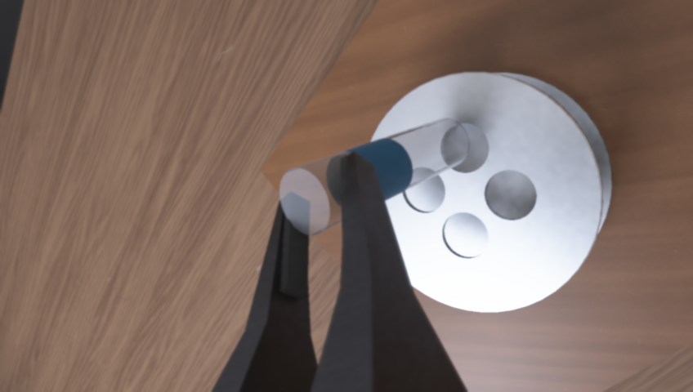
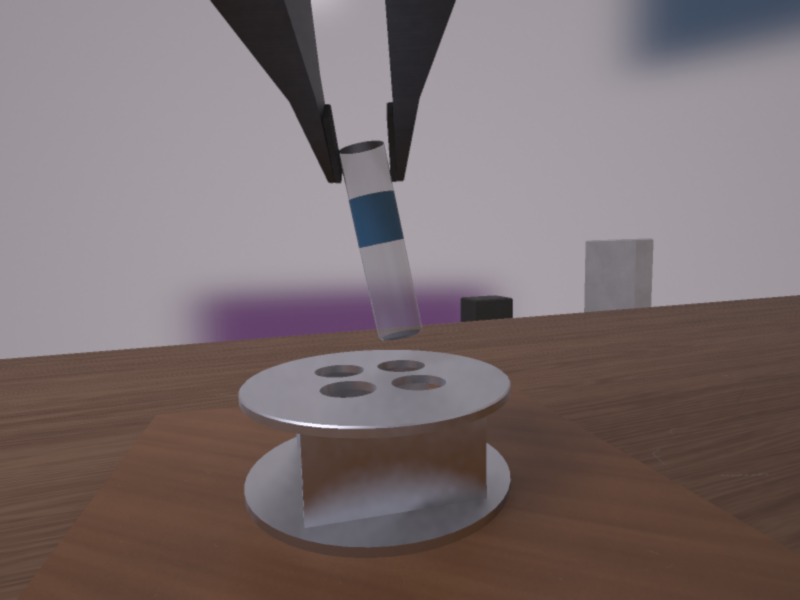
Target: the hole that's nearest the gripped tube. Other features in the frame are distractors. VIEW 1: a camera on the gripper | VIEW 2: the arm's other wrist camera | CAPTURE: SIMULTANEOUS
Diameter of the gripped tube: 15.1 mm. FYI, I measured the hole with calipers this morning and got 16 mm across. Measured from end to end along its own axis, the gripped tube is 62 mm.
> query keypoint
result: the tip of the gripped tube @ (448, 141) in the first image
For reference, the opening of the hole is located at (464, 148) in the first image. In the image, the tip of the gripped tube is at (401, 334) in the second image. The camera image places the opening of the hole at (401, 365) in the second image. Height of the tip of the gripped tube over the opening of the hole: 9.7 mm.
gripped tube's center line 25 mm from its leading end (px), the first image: (401, 161)
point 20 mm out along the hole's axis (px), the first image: (440, 156)
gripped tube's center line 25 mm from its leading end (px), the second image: (385, 262)
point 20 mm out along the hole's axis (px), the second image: (399, 305)
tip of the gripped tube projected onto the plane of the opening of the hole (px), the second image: (401, 363)
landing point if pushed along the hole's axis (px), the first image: (459, 138)
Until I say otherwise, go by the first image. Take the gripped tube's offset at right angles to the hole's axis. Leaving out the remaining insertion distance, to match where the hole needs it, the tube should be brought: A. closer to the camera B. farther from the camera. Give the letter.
A
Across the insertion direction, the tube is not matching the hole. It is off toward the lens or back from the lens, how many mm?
Back from the lens, 0.6 mm.
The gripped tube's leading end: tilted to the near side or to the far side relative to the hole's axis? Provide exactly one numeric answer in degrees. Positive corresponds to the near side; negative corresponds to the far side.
+10
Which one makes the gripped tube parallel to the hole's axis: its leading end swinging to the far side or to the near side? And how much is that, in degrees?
10° to the far side
